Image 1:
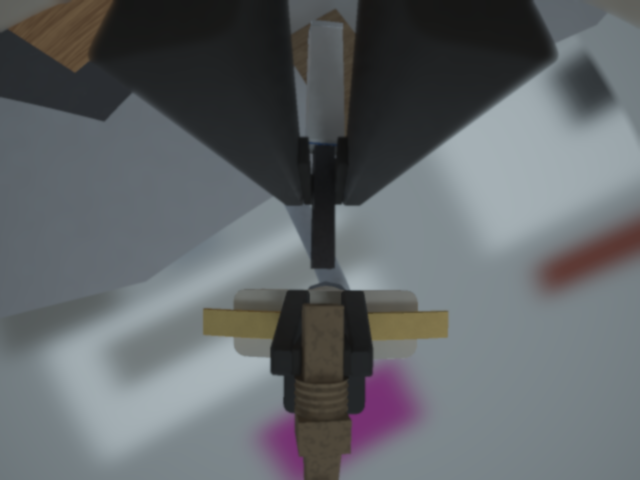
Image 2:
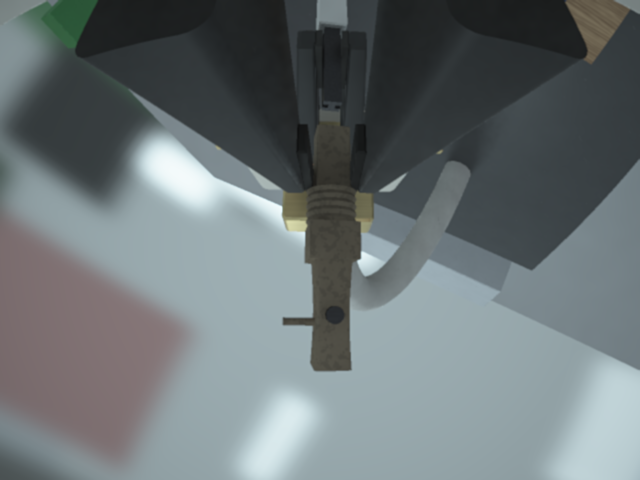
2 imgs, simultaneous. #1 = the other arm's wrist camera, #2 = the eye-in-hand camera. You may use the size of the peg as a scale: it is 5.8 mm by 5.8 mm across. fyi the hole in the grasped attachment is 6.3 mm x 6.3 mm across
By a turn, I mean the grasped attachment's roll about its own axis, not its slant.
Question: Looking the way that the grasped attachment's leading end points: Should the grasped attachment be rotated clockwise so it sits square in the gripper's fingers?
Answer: No
